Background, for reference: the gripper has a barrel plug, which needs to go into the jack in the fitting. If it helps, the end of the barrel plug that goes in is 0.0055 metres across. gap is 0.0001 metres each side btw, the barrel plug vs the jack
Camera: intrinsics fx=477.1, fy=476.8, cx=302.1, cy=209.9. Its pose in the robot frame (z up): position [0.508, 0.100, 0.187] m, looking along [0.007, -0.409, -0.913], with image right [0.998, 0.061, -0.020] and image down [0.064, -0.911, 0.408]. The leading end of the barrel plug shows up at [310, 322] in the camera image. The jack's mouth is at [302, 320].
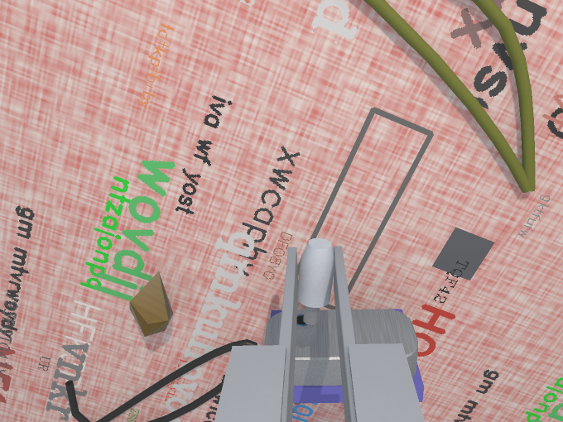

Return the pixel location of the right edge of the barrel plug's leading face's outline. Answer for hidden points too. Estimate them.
[315, 322]
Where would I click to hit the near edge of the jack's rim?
[302, 324]
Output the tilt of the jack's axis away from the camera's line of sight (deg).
53°
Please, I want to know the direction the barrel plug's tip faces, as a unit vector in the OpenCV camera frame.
[-0.09, 0.91, 0.41]
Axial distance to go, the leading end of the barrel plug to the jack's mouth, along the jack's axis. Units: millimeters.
2.9 mm
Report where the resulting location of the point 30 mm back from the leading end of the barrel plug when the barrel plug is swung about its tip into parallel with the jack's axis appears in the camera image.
[308, 251]
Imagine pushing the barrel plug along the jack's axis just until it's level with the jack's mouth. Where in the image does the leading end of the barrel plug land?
[310, 328]
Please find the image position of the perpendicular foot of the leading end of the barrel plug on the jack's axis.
[301, 314]
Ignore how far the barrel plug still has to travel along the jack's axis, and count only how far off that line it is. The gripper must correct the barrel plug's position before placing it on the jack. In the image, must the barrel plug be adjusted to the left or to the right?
To the left
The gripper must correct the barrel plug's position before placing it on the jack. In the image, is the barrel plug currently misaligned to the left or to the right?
To the right
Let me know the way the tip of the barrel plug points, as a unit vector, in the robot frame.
[-0.03, -1.00, 0.00]
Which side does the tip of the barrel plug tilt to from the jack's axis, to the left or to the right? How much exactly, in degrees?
left, 7°
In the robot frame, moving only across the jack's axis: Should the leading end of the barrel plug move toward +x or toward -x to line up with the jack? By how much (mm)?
-x, 3.3 mm
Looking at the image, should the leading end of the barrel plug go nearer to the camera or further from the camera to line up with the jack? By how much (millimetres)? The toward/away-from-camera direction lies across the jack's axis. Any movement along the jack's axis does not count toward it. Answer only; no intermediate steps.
further, 5.2 mm
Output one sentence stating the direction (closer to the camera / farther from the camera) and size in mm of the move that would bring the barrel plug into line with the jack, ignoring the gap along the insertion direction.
Move it 5.2 mm farther from the camera.
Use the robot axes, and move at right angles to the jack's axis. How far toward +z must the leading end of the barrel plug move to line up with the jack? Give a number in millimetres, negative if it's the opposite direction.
-5.1
